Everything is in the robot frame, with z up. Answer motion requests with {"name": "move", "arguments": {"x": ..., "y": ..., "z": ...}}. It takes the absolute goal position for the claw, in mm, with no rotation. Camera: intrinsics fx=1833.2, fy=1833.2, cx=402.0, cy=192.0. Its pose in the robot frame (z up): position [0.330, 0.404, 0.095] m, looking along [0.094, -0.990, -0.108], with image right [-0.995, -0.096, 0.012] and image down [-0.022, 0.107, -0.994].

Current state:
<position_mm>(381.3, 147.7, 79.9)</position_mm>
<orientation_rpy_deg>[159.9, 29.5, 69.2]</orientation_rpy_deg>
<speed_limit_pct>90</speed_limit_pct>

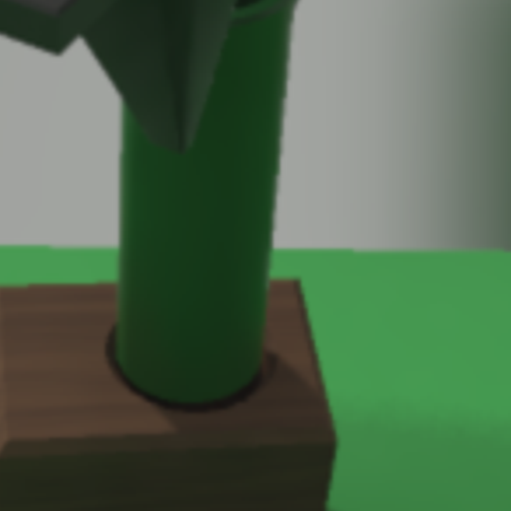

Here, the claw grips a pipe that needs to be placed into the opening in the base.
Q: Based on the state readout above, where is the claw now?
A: (381.3, 147.7, 79.9)
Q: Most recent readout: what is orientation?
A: [159.9, 29.5, 69.2]
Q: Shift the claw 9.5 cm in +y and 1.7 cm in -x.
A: {"name": "move", "arguments": {"x": 364.3, "y": 242.7, "z": 79.9}}
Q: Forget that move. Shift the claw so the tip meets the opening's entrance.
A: {"name": "move", "arguments": {"x": 381.1, "y": 147.0, "z": 79.3}}
